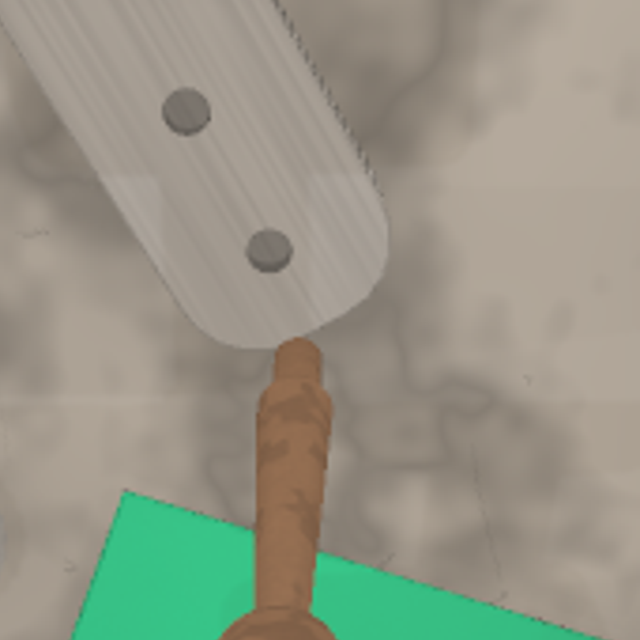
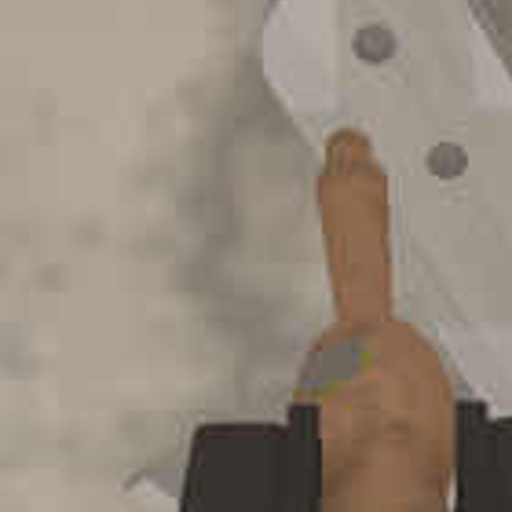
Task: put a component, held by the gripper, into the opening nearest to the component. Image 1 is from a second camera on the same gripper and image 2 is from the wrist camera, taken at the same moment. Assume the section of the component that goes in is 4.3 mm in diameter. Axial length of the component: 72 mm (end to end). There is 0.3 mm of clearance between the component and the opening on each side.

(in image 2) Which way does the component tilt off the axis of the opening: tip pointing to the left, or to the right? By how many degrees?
Left, 3°
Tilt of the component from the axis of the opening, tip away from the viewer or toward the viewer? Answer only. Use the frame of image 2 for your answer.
Away
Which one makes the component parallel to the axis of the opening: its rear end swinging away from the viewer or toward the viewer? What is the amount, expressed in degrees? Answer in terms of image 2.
Away, 6°
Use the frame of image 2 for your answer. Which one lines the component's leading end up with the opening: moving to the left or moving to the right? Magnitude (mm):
Right, 2.4 mm
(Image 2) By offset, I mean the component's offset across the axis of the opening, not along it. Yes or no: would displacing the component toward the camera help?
No
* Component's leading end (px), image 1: [298, 358]
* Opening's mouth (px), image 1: [269, 251]
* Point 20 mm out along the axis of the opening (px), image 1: [271, 312]
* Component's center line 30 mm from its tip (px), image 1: [286, 547]
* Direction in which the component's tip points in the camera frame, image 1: [0.00, -0.46, 0.89]
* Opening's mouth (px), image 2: [374, 44]
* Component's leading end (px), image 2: [348, 149]
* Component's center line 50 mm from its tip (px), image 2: [375, 425]
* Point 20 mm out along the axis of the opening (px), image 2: [373, 116]
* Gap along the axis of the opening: 29.7 mm
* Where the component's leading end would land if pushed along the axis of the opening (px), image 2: [354, 36]
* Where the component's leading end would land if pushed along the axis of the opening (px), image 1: [290, 260]
